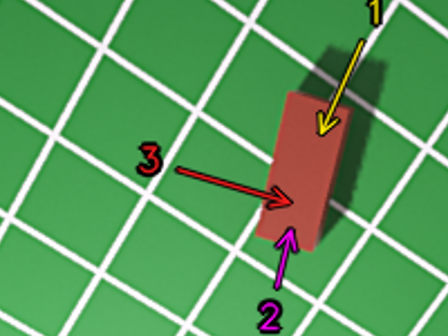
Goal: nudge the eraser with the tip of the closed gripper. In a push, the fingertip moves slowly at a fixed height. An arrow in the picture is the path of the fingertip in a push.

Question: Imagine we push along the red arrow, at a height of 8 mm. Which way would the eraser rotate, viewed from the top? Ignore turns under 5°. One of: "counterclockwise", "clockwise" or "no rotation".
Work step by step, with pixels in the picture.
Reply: The push goes from (178, 169) to (288, 202).
In the picture, it goes mostly right.
The center of mass is at (304, 171).
The push's line passes below the center of mass.
Pushing right, below the center of mass, turns it counterclockwise.
Answer: counterclockwise
